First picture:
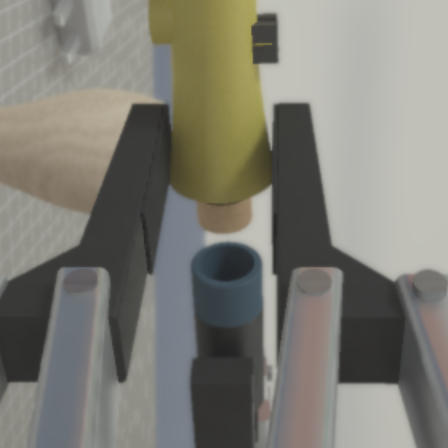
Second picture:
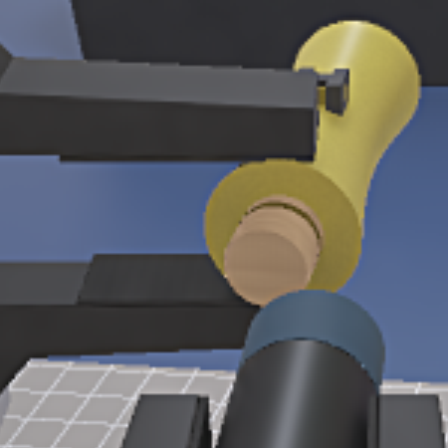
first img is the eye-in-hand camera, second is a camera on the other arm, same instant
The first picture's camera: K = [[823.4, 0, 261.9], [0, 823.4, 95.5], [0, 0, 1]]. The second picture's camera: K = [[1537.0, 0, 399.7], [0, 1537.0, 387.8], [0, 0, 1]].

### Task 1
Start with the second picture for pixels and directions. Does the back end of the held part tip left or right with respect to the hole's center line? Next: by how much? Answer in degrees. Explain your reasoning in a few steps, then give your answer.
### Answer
Tip at (265, 269)
50 mm back along its center line: (338, 119)
If it were straight, that would be at (311, 110)
The difference has a component of 28.9 px right
At about 6.85 px/mm, that's 28.9 / 6.85 = 4.2 mm
Its back end leans asin(4.2 / 50) = 5° that way, so its tip points left
Answer: right, 5 degrees
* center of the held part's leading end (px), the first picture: (225, 220)
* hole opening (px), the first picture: (226, 262)
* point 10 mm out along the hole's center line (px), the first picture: (225, 224)
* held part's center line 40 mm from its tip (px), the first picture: (212, 21)
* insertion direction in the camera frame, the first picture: [0.01, 0.88, 0.47]
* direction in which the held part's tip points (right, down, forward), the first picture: [0.04, 0.92, 0.40]
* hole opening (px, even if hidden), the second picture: (316, 348)
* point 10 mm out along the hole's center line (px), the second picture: (325, 304)
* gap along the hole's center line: 16.9 mm
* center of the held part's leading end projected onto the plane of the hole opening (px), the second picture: (244, 340)
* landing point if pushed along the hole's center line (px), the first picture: (228, 288)
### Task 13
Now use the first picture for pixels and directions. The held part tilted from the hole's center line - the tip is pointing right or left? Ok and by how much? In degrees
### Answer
right, 1 degree
